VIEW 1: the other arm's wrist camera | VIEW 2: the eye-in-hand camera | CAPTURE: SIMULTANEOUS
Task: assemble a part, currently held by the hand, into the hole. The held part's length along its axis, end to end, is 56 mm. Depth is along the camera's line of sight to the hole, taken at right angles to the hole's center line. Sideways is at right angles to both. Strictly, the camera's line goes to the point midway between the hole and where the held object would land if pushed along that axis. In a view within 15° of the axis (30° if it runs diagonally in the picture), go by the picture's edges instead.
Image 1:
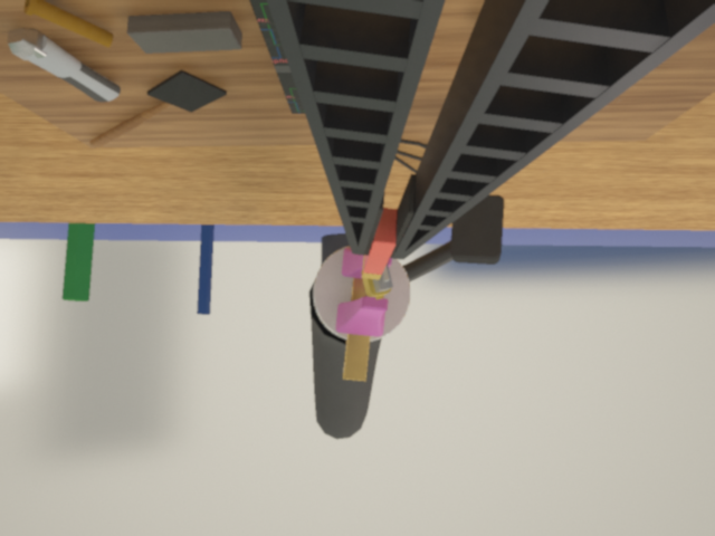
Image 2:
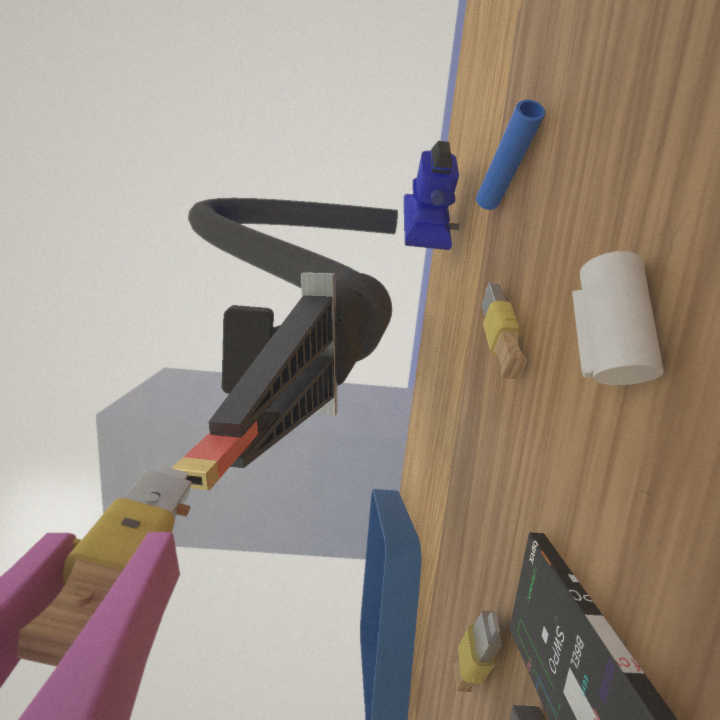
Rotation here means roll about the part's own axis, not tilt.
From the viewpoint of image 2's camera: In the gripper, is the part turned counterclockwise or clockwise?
clockwise

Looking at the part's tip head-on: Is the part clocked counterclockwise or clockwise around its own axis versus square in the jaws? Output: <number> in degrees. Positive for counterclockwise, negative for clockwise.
18.8

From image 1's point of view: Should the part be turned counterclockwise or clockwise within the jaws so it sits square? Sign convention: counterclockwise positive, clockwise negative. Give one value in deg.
-18.8
